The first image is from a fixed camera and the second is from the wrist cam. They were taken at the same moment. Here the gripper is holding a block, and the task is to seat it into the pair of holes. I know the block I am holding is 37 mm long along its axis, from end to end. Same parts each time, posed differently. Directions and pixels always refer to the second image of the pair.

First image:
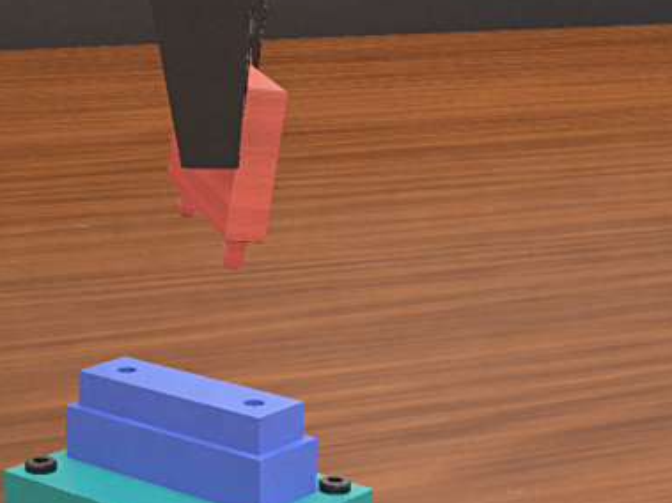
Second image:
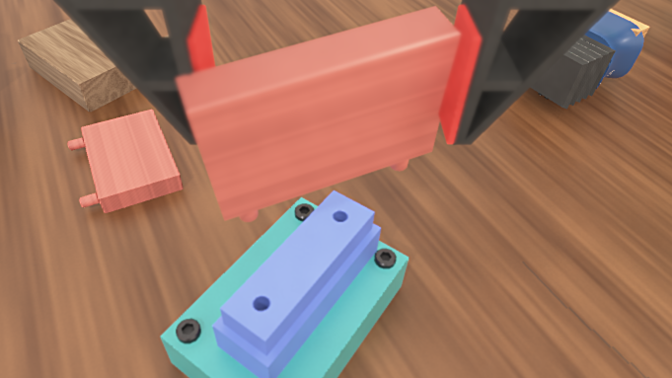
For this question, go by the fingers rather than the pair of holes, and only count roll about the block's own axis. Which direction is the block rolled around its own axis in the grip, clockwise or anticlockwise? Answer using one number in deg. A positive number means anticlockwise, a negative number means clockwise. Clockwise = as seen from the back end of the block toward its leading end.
21

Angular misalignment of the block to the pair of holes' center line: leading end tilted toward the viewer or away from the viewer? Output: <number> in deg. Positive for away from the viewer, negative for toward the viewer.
8

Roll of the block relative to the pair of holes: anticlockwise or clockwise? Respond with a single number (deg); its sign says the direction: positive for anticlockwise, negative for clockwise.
-33
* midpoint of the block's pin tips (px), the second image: [325, 189]
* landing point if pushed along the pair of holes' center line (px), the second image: [321, 267]
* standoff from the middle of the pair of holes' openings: 29.6 mm

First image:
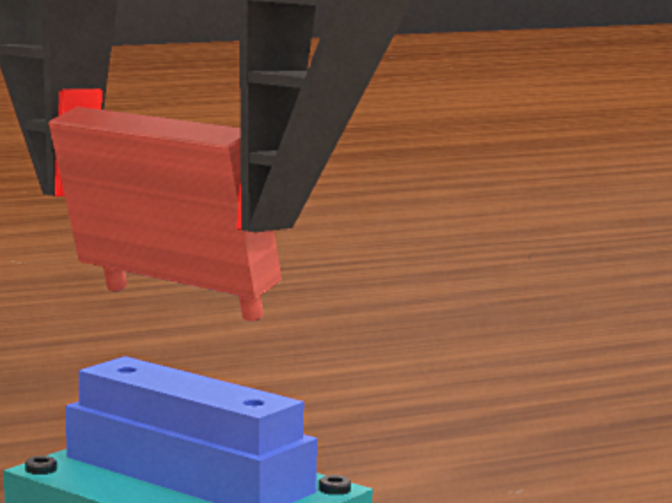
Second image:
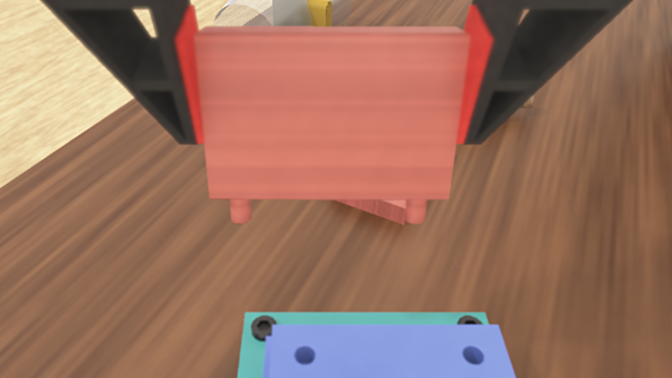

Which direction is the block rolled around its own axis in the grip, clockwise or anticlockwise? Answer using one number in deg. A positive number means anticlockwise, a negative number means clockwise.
0

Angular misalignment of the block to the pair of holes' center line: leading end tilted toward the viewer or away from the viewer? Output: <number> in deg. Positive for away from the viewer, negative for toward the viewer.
-15

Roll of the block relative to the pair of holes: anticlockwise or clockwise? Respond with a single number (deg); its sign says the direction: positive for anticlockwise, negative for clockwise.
0
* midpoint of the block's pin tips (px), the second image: [328, 220]
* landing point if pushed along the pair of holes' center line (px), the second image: [325, 290]
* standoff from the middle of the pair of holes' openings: 22.7 mm

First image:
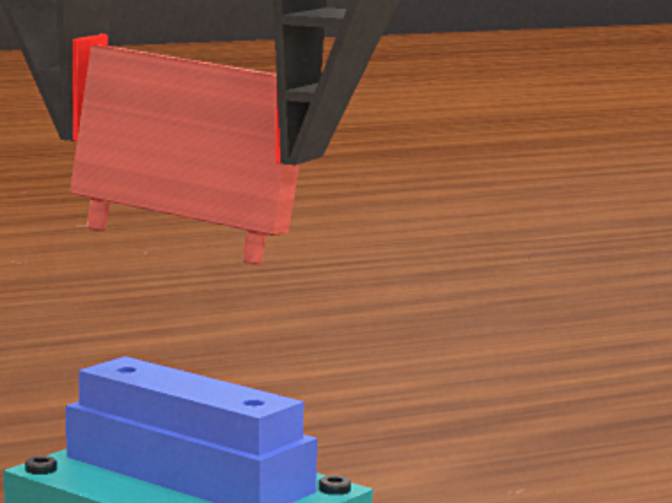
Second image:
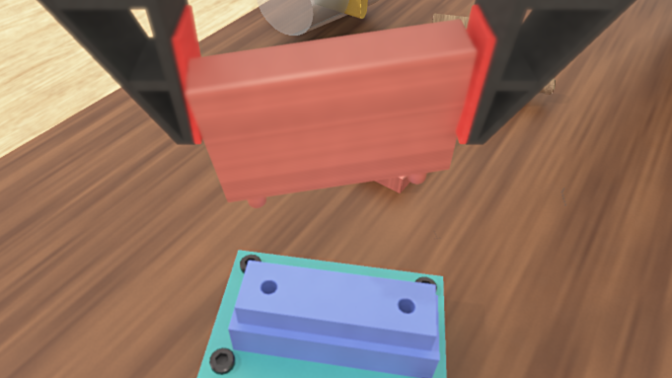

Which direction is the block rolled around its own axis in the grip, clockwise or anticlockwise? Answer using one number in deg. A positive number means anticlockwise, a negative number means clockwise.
7

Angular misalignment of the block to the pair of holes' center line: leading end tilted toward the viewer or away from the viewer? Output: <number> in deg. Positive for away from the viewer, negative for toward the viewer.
9

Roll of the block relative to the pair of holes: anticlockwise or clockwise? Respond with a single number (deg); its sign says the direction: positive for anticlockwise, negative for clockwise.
16
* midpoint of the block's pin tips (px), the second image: [337, 189]
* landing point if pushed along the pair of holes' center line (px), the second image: [332, 271]
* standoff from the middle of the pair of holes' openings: 30.7 mm

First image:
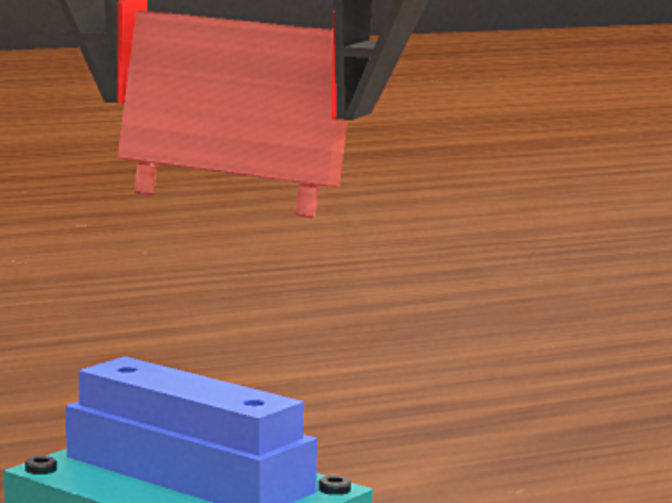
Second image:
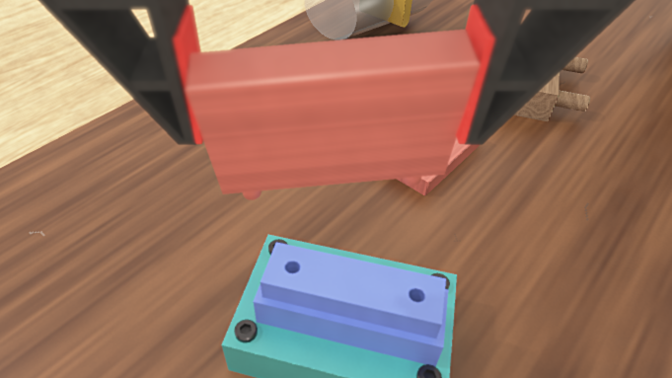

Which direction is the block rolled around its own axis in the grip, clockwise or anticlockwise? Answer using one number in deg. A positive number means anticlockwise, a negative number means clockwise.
5

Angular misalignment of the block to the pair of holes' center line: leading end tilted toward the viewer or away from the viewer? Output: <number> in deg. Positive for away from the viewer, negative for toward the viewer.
12

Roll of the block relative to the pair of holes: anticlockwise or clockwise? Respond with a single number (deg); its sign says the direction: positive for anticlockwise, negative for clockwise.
19
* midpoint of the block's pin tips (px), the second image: [332, 186]
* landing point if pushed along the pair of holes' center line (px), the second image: [327, 284]
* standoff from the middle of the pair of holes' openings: 38.0 mm

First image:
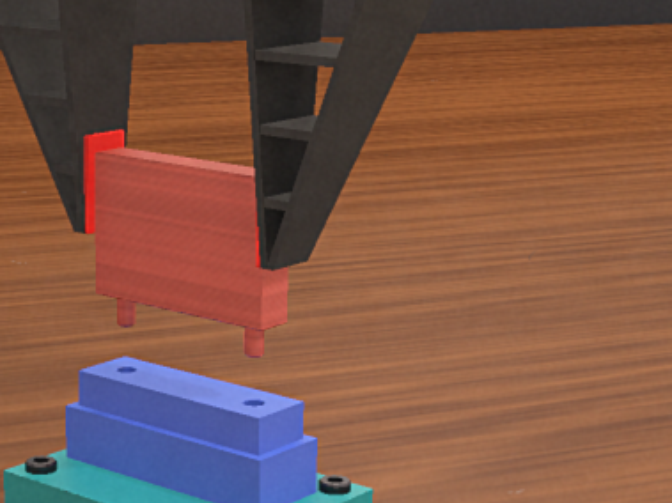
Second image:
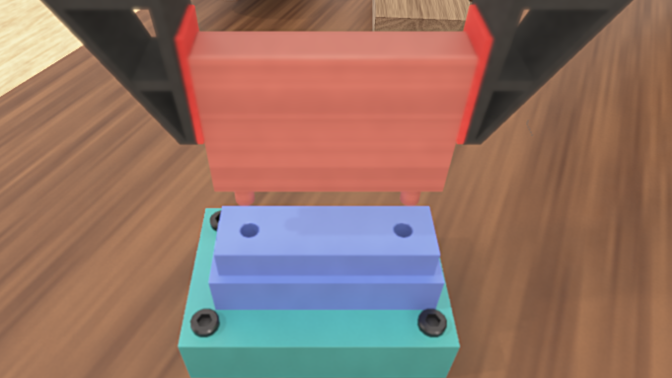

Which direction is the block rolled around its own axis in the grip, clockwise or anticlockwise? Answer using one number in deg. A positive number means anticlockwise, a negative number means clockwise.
0

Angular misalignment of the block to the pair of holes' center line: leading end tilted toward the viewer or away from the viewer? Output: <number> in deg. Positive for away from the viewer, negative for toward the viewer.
0

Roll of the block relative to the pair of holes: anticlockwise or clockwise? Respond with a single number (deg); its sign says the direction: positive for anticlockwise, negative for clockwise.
0
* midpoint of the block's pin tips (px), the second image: [327, 200]
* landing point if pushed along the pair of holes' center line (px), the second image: [326, 229]
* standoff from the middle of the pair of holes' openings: 9.6 mm
